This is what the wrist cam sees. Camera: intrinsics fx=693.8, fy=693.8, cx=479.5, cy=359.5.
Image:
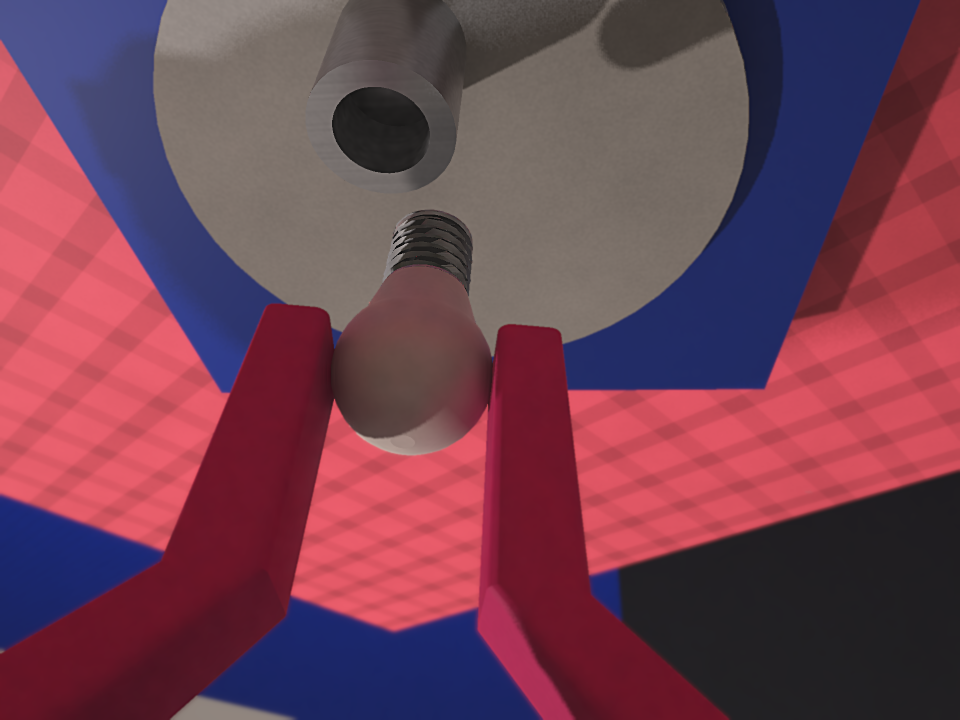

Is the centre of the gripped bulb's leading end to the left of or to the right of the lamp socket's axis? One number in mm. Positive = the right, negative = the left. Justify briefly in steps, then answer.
Leading end at (433, 239), lamp socket at (381, 132)
Gap along the axis ≈ 7.4 mm
Pushed straight in, it lands at (437, 207)
Its miss has a component of 69.2 px to the right
Scale that way ≈ 6.98 px/mm
Offset = 69.2 / 6.98 = 9.9 mm
Final answer: 9.9
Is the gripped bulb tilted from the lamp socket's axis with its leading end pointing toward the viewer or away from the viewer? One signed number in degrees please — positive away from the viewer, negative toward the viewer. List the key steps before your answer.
If it were straight, the gripped bulb would be seen about 42° from end-on
It's seen about 42° from end-on
Its tail end leans 42 - 42 = 0°
Final answer: 0
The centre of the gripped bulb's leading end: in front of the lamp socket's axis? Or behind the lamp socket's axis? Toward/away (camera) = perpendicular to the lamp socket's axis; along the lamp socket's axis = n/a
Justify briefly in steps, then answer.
Leading end at (433, 239), lamp socket at (381, 132)
Gap along the axis ≈ 7.4 mm
Pushed straight in, it lands at (437, 207)
Its miss has a component of 60.5 px away from the viewer
Scale that way ≈ 5.67 px/mm
Offset = 60.5 / 5.67 = 10.7 mm
Final answer: Behind
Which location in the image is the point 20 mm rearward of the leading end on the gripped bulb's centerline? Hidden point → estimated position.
(417, 344)
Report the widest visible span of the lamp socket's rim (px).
100
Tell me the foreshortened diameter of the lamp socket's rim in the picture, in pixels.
83
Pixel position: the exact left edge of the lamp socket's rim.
(332, 121)
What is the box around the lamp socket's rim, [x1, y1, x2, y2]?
[332, 86, 430, 173]
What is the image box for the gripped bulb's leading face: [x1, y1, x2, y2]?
[393, 208, 472, 268]
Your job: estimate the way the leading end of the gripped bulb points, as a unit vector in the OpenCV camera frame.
[0.06, -0.77, 0.63]
